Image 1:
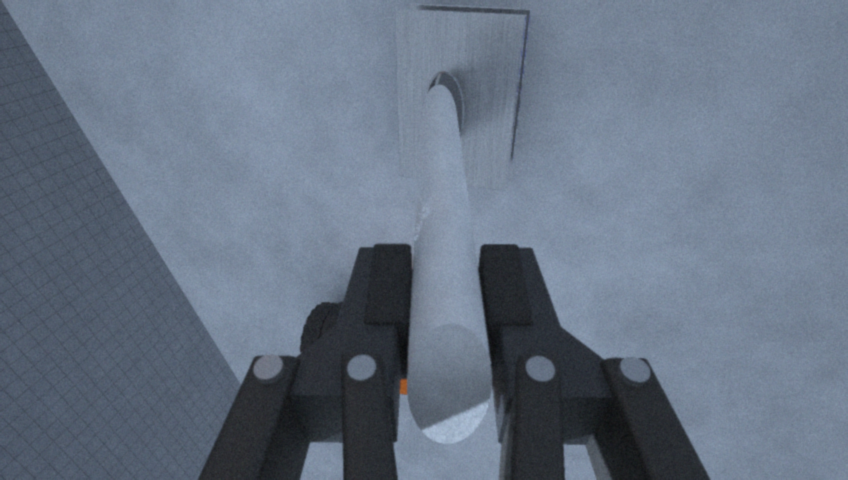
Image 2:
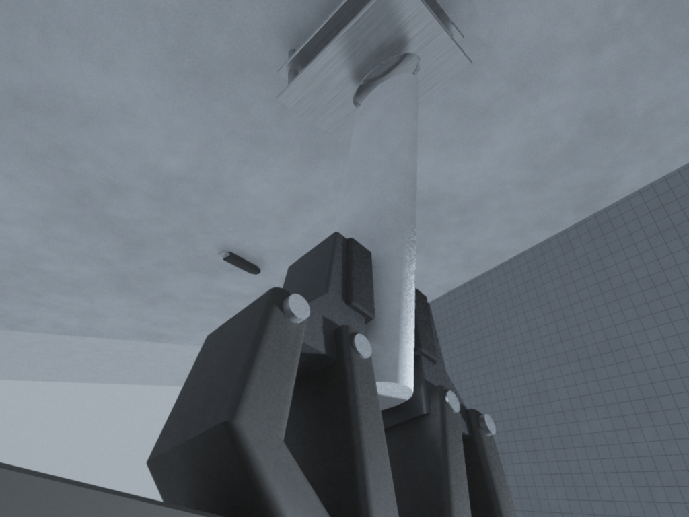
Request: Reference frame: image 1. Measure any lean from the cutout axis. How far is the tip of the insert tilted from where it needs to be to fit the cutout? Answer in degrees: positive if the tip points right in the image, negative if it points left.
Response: -15.9°
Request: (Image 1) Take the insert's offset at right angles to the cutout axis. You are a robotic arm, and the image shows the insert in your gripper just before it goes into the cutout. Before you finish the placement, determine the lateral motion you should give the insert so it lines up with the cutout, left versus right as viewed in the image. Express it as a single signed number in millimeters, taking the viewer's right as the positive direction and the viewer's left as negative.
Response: -1.6 mm
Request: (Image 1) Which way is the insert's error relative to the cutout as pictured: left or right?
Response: Right
